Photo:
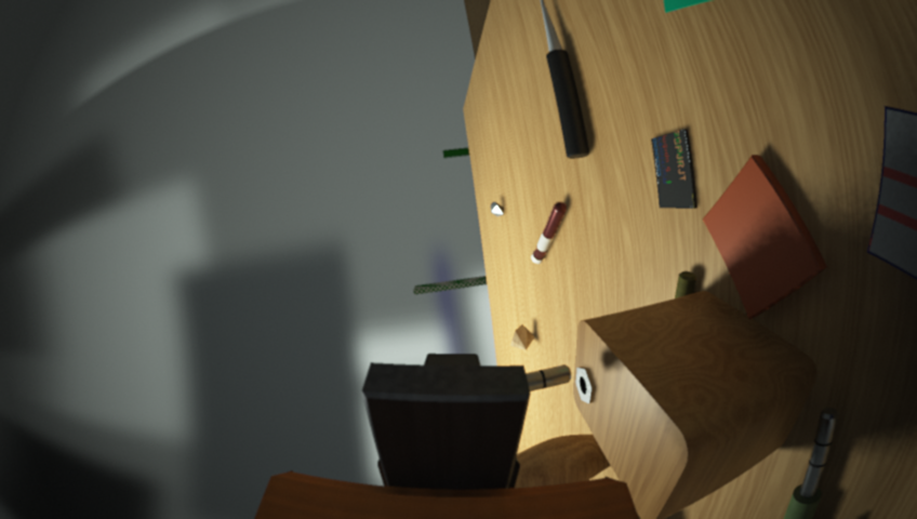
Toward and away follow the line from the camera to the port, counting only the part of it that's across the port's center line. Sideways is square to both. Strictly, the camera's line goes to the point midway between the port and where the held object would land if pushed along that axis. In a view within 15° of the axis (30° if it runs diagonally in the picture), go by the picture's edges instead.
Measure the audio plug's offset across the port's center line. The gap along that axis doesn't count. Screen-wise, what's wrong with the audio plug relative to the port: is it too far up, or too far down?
It's too far up on the screen.
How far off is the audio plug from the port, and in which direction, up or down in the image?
5.4 mm up
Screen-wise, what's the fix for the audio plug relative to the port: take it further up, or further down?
Take it further down on the screen.
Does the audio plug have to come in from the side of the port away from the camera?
No
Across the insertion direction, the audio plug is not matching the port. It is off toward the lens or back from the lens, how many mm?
Toward the lens, 8.7 mm.
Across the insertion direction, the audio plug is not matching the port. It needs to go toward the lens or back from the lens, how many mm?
Back from the lens, 8.7 mm.
